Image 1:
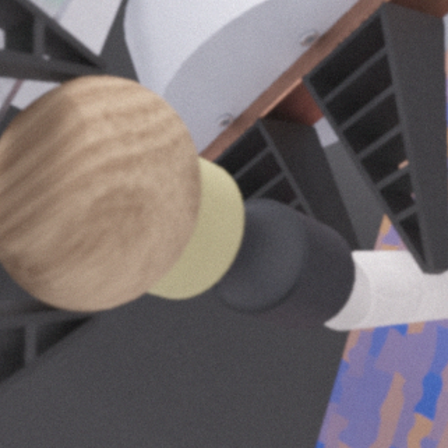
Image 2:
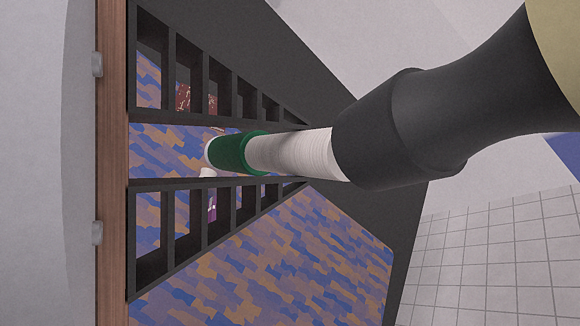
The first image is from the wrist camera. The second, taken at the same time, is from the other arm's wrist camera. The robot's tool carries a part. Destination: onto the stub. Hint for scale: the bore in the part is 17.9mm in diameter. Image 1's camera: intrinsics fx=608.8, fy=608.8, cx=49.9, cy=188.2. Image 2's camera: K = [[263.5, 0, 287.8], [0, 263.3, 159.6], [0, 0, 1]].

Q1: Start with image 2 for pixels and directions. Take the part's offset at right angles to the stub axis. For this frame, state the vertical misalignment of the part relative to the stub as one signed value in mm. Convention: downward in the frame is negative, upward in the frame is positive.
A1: +1.7 mm

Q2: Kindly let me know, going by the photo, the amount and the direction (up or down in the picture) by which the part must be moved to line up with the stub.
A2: Down, 1.7 mm

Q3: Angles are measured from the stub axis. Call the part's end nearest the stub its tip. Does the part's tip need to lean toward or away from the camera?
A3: It needs to lean toward the camera.

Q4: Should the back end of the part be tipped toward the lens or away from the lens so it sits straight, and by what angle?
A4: Away from the lens, 8°

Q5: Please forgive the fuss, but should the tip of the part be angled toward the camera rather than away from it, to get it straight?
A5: Yes

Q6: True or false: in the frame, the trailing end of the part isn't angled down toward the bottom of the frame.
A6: True

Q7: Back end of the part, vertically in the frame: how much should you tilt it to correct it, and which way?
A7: 16°, down

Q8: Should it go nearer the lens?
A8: No

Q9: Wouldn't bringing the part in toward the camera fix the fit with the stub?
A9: No
